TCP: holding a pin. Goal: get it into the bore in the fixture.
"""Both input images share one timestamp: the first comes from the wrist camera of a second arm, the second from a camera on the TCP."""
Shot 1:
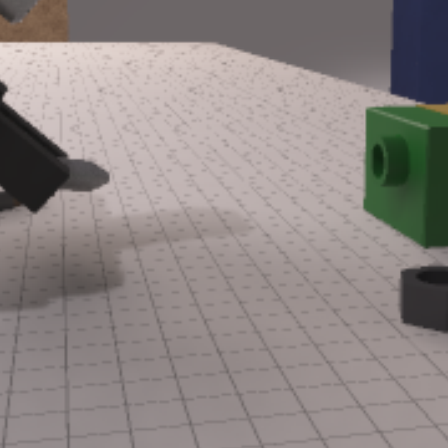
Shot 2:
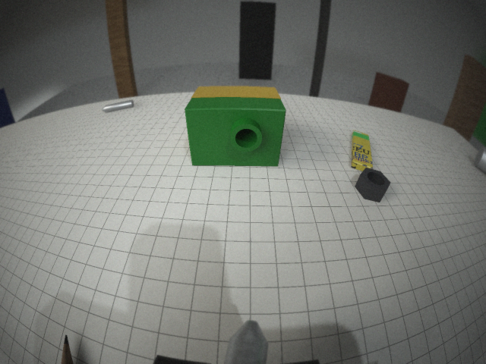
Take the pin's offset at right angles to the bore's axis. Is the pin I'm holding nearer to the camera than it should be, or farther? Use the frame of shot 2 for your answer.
It's farther than it should be.

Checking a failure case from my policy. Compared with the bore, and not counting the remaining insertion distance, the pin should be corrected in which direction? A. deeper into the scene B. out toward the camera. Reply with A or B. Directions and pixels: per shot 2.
B

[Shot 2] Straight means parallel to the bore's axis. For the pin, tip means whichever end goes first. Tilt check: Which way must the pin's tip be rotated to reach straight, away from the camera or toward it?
The tip must be rotated 6° toward the camera.

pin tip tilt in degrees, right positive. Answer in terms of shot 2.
9

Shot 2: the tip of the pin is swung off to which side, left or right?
right

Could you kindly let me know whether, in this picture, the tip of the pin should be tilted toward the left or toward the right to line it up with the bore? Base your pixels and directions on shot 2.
The tip should be tilted toward the left.
